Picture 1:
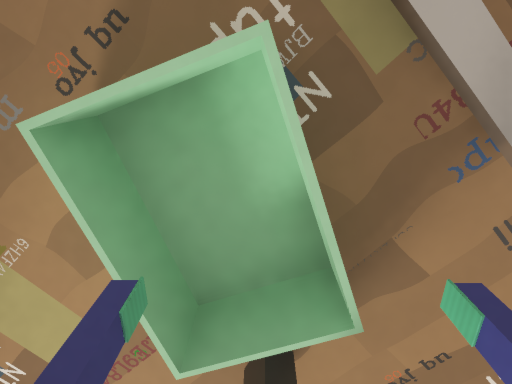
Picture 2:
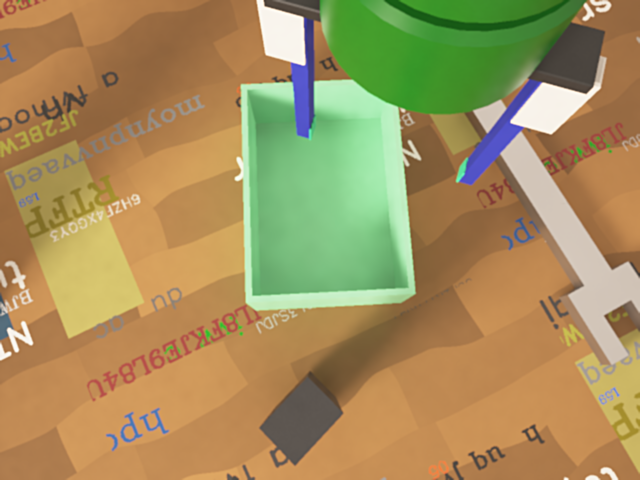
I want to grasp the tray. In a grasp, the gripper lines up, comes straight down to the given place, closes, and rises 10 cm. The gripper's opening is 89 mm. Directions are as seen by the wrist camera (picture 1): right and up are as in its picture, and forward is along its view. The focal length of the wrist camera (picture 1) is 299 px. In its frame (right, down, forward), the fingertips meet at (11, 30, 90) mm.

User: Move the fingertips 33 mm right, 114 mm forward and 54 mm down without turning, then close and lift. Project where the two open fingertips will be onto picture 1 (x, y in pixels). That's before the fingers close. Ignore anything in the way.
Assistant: (256, 314) and (387, 315)

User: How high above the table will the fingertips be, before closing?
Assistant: 22 mm

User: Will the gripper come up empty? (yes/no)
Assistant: yes

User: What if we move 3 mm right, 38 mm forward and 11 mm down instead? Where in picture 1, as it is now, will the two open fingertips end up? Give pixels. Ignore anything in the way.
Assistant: (185, 287) and (393, 289)

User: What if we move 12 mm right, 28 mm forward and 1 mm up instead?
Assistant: (201, 264) and (428, 266)

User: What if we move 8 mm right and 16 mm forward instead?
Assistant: (185, 275) and (437, 277)

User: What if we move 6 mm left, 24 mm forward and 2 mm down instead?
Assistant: (152, 273) and (386, 275)

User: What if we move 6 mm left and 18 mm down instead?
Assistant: (125, 348) and (422, 352)
